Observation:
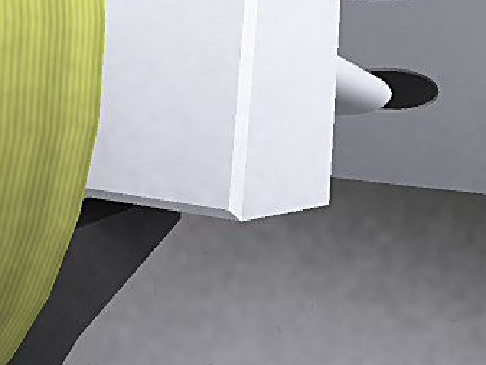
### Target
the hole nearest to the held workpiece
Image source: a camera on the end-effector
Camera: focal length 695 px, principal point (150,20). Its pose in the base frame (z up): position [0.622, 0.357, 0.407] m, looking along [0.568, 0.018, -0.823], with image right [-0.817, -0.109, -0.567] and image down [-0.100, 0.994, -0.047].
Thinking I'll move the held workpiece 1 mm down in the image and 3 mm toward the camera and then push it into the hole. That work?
Not yet. That move goes the wrong way. Tilt the held workpiece's tail end 7° down in the image and 7° away from the camera, pivoting on its leading end. Move the held workpiece 1 mm down in the image and 3 mm away from the camera. Then slide it straight in.

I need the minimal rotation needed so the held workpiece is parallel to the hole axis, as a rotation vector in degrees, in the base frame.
[-8, 5, 0]

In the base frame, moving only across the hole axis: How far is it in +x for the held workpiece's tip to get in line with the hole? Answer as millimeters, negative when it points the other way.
2

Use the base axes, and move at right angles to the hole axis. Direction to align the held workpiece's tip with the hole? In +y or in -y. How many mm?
+y, 2 mm

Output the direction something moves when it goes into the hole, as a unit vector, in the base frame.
[0.00, 0.00, -1.00]

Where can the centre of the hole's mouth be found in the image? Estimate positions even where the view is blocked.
(385,90)

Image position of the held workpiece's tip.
(329,91)

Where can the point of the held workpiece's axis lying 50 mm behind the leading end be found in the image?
(266,68)

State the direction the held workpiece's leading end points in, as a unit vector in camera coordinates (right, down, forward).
[0.48, 0.18, 0.86]

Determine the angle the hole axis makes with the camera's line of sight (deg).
16°

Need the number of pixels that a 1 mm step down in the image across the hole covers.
3.0

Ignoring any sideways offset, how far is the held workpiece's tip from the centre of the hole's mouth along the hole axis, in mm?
59 mm

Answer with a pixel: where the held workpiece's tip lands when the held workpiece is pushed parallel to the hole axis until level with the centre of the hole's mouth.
(392,84)
